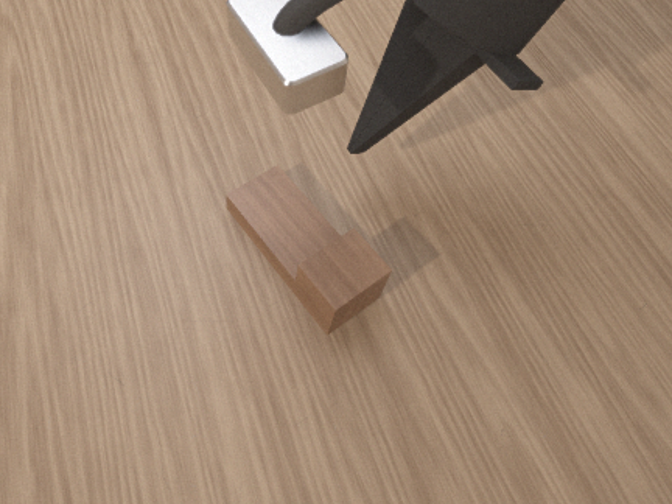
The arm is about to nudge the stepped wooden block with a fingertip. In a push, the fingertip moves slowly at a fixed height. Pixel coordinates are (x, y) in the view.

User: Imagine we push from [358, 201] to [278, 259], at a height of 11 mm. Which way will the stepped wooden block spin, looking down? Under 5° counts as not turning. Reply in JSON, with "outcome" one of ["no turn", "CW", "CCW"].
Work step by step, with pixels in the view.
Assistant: In the view, it goes mostly left.
The center of mass is at [311, 252].
The push's line passes above the center of mass.
Pushing left, above the center of mass, turns it counterclockwise.
Answer: {"outcome": "CCW"}
